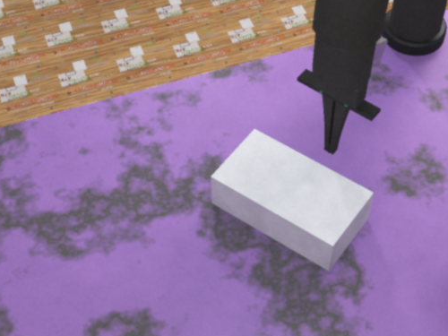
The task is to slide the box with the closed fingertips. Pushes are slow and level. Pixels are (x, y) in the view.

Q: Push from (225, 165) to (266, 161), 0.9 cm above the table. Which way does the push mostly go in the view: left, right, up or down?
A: right

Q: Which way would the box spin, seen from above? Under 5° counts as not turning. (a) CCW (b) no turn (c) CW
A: c
